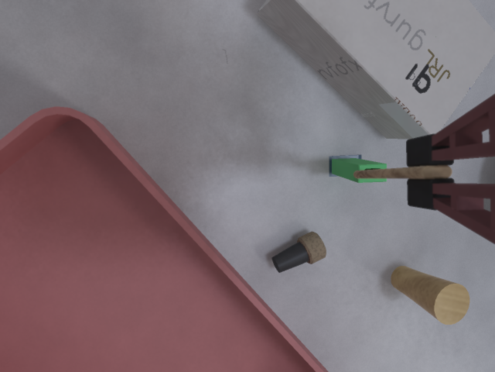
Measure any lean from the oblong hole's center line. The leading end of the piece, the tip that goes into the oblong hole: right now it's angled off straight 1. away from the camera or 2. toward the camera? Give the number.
1
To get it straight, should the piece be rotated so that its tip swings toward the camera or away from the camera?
Toward the camera
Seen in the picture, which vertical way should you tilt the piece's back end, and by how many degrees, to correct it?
Down, 5°
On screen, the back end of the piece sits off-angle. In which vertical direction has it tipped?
Up
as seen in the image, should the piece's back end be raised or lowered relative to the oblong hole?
it should be lowered.
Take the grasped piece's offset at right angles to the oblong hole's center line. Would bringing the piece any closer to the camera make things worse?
Yes
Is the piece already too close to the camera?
Yes
